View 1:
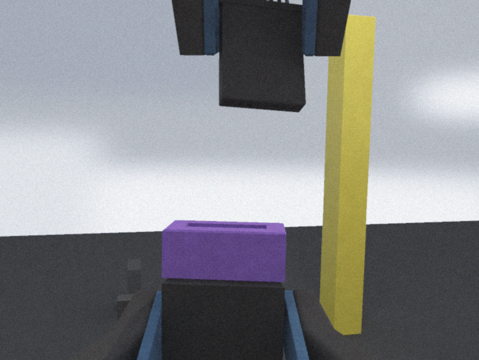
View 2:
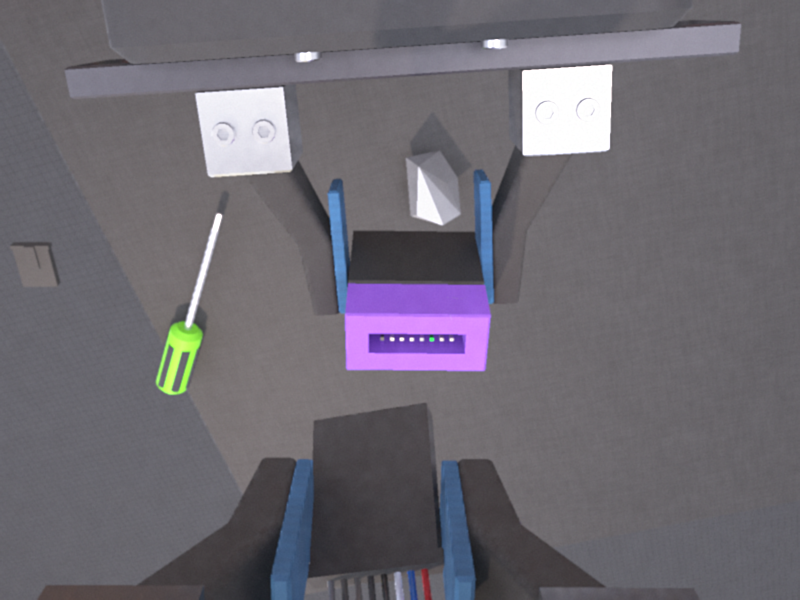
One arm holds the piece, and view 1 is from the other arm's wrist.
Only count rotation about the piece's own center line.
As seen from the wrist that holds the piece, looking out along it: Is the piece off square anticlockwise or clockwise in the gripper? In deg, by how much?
anticlockwise, 15 degrees
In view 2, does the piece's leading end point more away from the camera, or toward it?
away
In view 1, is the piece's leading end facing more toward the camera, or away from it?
toward
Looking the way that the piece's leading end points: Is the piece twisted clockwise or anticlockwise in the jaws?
anticlockwise
